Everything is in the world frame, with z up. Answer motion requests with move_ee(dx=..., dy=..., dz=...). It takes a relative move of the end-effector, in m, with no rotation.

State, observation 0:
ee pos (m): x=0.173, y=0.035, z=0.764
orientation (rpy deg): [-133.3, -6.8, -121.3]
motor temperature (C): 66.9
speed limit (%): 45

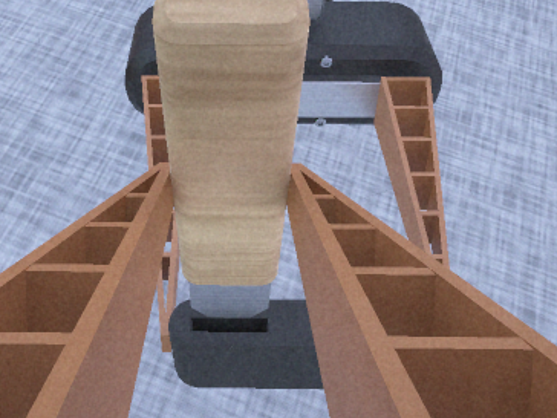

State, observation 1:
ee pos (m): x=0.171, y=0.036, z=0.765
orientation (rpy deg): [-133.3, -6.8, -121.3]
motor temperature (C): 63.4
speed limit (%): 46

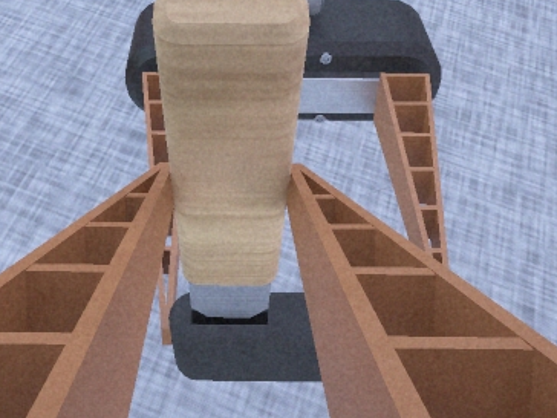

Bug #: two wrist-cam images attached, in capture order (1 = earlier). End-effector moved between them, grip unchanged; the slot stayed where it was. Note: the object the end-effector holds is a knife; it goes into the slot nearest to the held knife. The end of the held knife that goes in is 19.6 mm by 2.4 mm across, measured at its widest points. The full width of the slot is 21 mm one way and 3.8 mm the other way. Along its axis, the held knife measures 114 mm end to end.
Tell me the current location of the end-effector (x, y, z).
x=0.171, y=0.036, z=0.765

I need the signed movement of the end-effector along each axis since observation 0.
x=-0.002, y=0.001, z=0.001
